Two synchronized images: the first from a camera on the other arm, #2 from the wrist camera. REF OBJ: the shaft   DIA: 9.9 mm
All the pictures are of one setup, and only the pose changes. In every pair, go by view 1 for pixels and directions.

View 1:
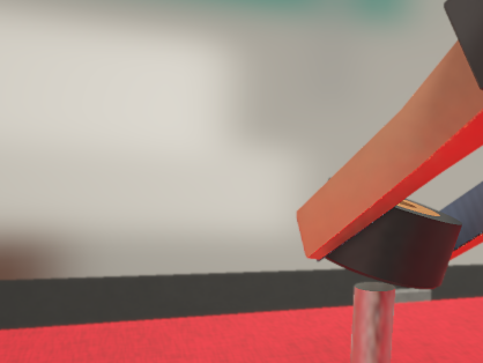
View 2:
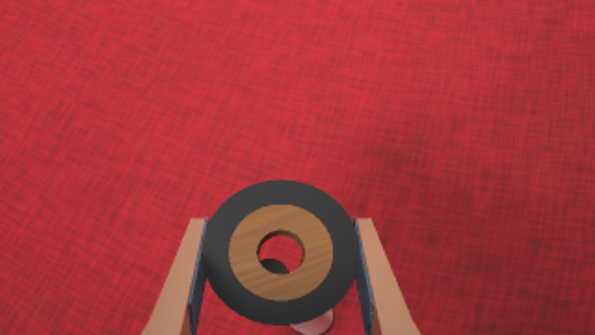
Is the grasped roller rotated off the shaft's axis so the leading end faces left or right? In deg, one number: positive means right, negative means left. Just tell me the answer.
-15
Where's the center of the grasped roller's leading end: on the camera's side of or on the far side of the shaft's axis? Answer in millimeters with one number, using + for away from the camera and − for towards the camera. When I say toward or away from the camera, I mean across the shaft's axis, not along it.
5.9
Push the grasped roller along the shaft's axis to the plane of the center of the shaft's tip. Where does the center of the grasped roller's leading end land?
(373, 281)

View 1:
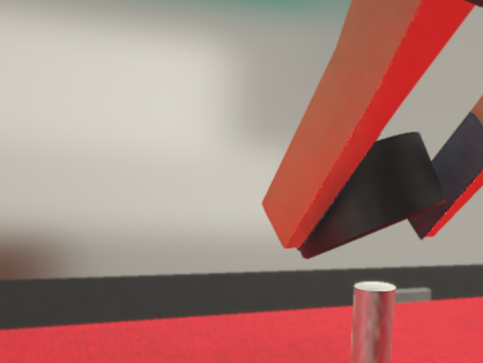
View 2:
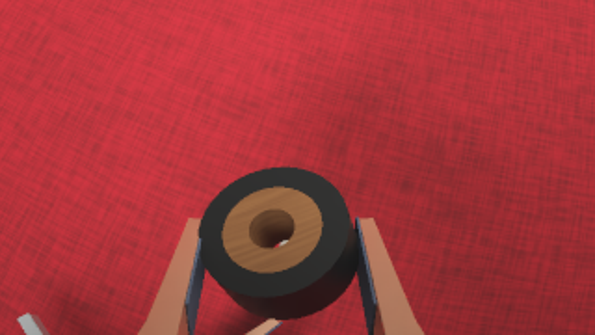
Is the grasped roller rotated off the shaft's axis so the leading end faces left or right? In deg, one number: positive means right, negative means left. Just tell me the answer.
26
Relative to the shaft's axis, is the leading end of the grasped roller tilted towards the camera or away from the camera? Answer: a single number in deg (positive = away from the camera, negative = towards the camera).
-7
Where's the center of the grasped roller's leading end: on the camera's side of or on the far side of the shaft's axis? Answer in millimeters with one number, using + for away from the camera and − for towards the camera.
-6.7
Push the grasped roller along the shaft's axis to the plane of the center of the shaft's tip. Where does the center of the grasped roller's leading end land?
(372, 293)

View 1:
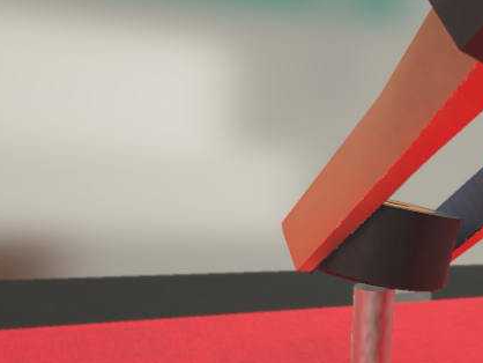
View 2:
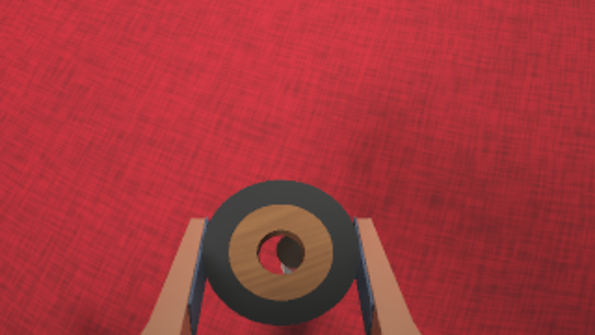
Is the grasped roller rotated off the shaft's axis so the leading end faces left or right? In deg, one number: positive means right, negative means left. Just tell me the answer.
-9
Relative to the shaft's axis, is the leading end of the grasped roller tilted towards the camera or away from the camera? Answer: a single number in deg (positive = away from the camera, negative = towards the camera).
-2
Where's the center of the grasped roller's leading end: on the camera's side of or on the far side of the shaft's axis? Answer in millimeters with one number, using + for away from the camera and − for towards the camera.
-3.6
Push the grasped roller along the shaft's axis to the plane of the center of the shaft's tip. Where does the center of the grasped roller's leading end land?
(371, 289)

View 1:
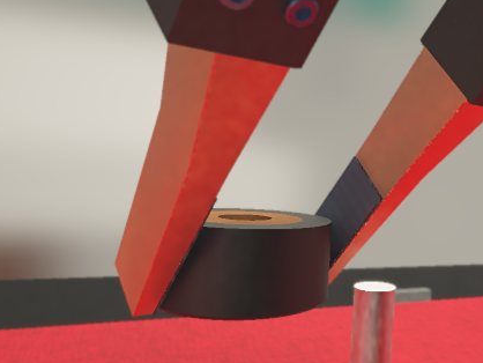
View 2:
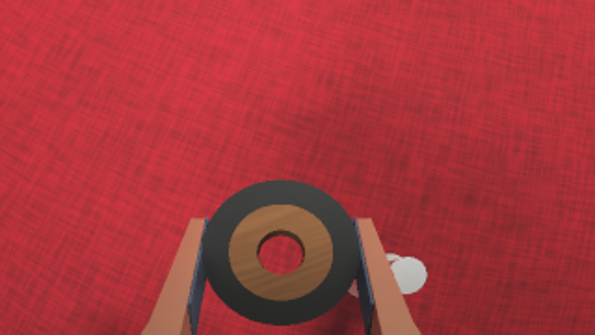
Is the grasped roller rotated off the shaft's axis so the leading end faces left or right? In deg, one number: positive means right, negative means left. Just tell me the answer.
0
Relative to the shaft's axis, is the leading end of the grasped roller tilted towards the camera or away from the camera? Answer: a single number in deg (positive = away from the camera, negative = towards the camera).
0
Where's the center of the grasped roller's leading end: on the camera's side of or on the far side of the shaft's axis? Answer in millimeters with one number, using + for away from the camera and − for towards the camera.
-13.4
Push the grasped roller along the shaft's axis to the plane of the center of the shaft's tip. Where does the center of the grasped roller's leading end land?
(242, 298)
